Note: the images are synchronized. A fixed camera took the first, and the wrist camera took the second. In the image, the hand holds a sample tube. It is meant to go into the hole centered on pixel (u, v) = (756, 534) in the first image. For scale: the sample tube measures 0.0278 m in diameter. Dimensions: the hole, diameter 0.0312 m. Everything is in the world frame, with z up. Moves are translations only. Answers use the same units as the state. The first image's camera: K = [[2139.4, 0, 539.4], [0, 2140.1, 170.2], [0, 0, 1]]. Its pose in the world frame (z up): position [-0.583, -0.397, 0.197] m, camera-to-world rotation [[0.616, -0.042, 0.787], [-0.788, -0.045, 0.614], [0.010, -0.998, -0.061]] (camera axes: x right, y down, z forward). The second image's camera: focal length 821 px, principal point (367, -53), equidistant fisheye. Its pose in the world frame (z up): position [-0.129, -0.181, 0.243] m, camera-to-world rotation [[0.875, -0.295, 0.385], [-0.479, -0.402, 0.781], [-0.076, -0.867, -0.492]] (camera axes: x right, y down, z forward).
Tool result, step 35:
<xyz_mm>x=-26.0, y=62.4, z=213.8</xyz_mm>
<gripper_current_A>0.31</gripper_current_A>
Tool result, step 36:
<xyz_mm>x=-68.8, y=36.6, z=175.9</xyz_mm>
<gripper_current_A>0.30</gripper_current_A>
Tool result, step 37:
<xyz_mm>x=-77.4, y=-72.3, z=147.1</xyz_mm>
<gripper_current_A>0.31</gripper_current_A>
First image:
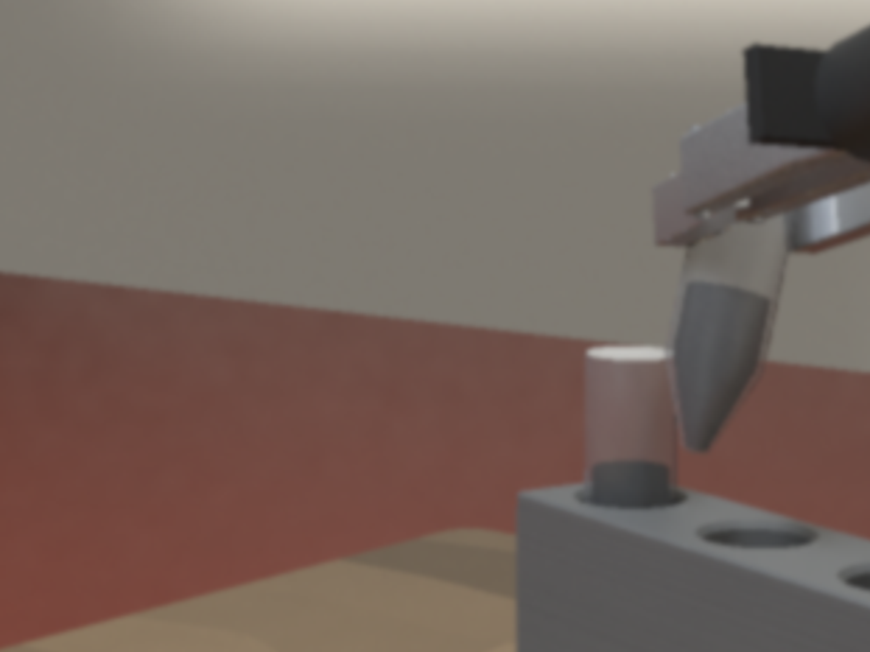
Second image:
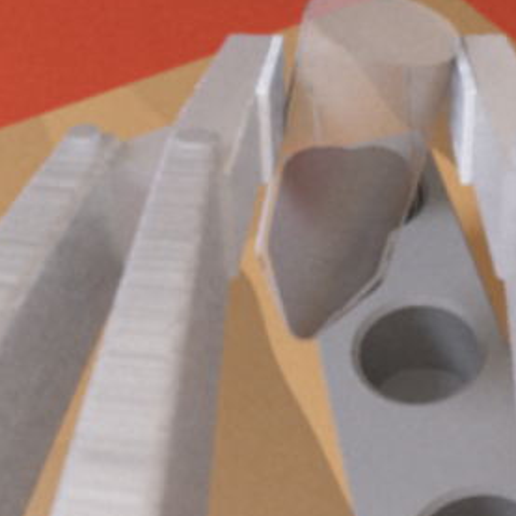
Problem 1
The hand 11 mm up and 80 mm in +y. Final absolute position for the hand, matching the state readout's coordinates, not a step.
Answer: x=-77.4, y=7.7, z=158.1
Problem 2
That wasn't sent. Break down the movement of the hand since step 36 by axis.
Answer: x=-8.6, y=-108.9, z=-28.8
